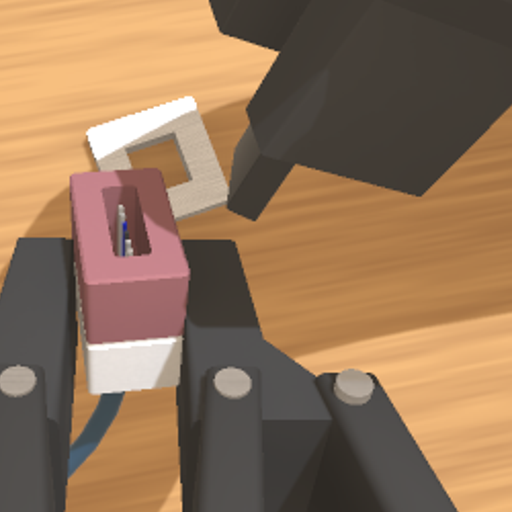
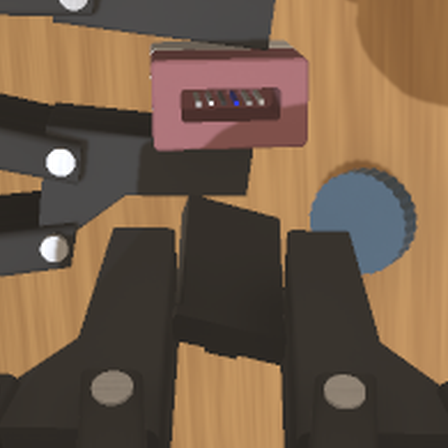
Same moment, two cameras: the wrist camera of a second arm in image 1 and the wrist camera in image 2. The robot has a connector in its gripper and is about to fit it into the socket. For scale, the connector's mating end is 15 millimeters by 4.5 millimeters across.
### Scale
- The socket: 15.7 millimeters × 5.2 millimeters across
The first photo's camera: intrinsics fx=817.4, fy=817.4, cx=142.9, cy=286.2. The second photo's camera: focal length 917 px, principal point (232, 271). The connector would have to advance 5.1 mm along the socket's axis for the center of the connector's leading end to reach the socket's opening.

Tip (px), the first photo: (243, 184)
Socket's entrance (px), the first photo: (125, 219)
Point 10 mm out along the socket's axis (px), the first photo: (126, 160)
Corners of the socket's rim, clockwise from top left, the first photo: (101, 187), (135, 185), (152, 254), (114, 257)
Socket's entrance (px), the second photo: (231, 105)
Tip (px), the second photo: (231, 215)
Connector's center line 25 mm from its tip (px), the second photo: (229, 329)
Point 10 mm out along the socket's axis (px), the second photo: (237, 118)
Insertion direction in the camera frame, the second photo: [-0.09, -0.36, 0.93]
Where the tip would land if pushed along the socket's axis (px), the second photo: (228, 206)
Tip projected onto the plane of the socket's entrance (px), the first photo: (240, 213)

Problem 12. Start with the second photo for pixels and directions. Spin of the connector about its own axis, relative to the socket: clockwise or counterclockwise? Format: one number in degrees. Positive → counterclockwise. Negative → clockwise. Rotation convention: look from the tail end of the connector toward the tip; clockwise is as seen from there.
-18.1

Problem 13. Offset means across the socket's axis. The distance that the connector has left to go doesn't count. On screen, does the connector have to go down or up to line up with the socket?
Up

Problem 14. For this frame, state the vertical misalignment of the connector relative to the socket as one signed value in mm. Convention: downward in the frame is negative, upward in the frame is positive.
-16 mm

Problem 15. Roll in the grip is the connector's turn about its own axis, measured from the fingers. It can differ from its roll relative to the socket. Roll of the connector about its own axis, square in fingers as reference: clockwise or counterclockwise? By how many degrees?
Clockwise, 17.9°

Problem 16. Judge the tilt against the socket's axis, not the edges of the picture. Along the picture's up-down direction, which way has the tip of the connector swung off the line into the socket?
Upward

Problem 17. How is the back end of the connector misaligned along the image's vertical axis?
Tilted down

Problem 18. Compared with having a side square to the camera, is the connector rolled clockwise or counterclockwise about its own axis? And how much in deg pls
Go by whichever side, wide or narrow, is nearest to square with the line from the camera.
Clockwise, 17.8°

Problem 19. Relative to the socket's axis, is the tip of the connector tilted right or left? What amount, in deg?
Right, 5.4°

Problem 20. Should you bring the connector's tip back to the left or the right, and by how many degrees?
The left, 5.4°

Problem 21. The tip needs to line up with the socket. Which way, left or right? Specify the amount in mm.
0 mm
